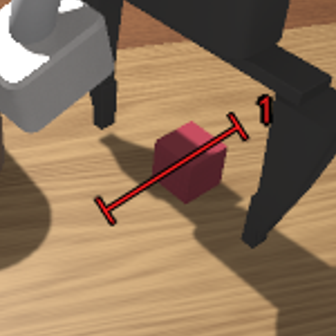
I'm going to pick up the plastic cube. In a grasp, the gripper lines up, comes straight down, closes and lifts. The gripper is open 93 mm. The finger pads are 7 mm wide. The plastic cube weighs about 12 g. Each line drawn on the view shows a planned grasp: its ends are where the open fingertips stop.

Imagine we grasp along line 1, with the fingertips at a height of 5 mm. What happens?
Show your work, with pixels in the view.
Open fingertips: (105, 210) and (238, 126)
Way in: clear.
The fingers overlap it by 19 mm from their tips.
Width at the pads: 23 mm
Once gripped, the pads press on it head-on.
Weight: about 12 g
Center of mass: (188, 162), 7 mm horizontally from the middle of where it's gripped
The pads can hold that.
Answer: It's held firmly, and lifts cleanly.
